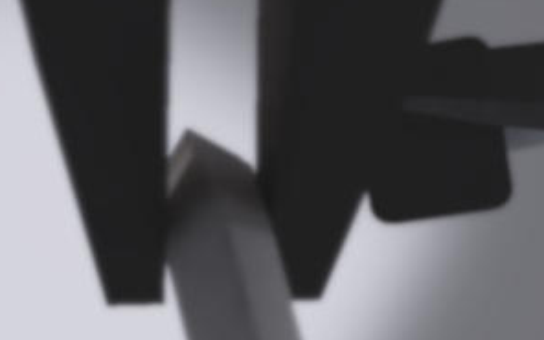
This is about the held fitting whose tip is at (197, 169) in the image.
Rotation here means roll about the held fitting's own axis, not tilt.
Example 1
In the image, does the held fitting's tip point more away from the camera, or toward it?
away
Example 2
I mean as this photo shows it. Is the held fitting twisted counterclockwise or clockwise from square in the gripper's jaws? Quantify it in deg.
clockwise, 31°
